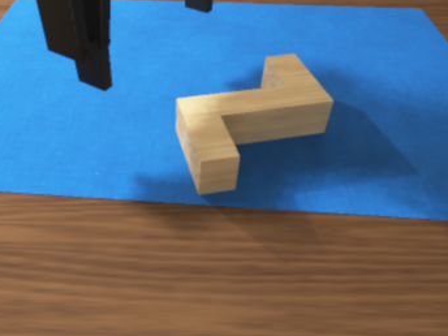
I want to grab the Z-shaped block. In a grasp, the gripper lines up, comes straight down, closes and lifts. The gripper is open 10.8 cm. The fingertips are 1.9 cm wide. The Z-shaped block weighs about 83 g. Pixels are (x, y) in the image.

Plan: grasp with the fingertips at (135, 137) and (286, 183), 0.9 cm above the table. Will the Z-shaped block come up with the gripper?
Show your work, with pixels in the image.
Way in: clear.
The fingers overlap it by 2.1 cm from their tips.
Width at the pads: 4.3 cm
Once gripped, the pads press on it head-on.
Weight: about 83 g
Center of mass: (252, 116), 5.2 cm horizontally from the middle of where it's gripped
The pads can hold that.
Answer: Yes
